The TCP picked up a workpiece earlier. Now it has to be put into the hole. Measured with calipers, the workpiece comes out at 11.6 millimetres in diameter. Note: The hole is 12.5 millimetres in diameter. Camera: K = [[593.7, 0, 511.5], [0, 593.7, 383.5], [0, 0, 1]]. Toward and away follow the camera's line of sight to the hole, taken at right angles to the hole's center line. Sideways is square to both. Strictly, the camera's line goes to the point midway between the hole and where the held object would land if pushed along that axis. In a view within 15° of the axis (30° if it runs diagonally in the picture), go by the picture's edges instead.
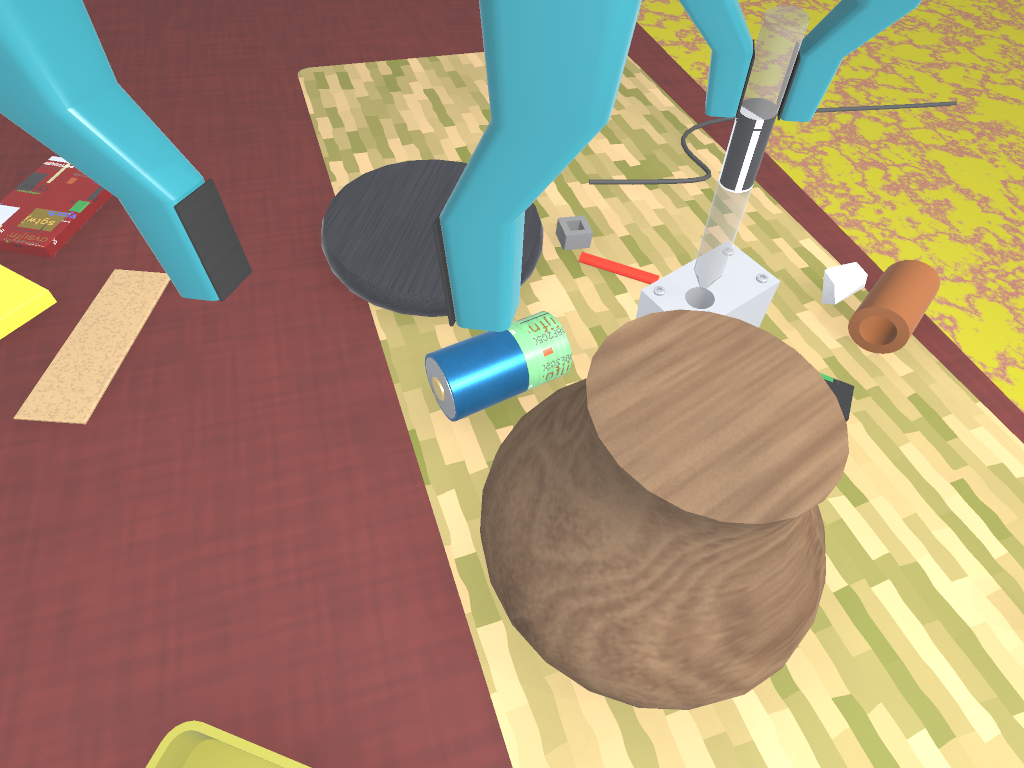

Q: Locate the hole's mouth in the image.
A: [699, 297]
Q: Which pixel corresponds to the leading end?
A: [703, 287]
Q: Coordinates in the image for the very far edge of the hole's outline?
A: [703, 287]
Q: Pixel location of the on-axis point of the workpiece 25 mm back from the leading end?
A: [716, 243]
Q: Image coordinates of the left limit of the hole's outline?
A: [685, 294]
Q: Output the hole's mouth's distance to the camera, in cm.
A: 27.2 cm
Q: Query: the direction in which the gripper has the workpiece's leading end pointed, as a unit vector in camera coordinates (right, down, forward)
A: [0.06, 0.54, 0.84]
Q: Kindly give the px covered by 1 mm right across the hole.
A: 2.4
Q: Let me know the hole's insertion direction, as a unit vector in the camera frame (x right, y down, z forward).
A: [0.06, 0.55, 0.84]
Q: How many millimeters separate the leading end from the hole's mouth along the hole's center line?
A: 7 mm
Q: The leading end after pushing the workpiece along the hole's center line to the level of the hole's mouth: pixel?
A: [699, 297]
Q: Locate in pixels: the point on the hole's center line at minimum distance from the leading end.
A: [703, 287]
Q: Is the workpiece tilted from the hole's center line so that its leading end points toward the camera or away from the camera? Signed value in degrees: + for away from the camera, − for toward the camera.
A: 0
